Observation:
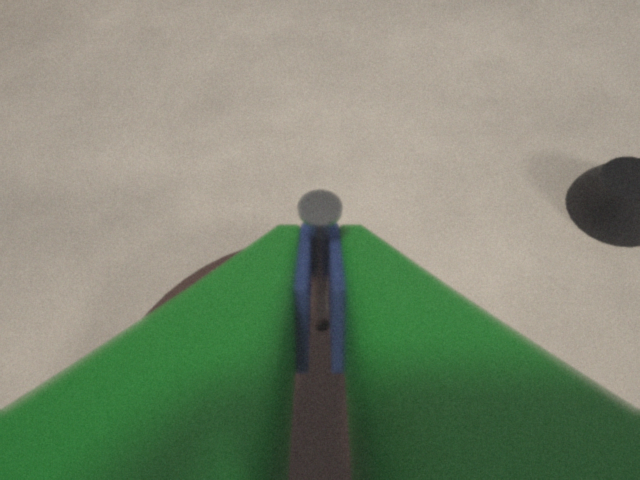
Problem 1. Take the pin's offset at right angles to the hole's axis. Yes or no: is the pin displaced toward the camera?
Yes
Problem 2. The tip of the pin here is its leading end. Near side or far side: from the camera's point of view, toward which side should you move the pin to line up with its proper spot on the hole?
Far side
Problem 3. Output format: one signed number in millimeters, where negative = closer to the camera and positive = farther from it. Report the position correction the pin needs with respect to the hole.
5.0
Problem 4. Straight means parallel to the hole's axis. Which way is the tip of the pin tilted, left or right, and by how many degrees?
Left, 6.2 degrees
